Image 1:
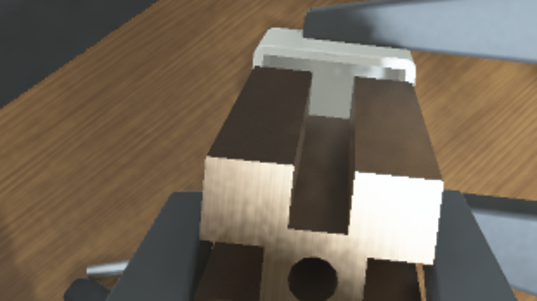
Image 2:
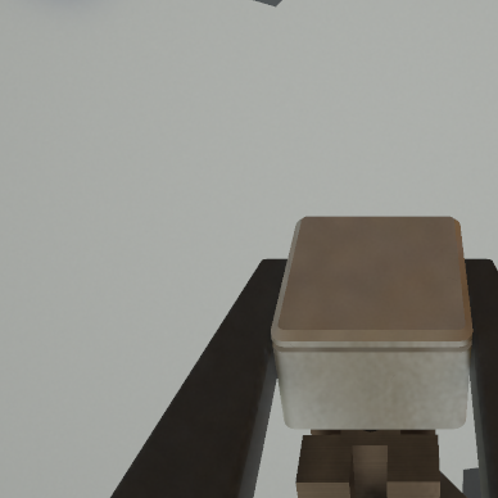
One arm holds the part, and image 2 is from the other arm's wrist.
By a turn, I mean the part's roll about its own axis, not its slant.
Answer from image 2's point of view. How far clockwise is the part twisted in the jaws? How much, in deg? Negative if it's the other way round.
-7
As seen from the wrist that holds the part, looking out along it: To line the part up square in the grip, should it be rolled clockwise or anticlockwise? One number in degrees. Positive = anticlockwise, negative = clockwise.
7
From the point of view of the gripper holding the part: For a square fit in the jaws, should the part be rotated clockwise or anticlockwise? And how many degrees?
anticlockwise, 7 deg
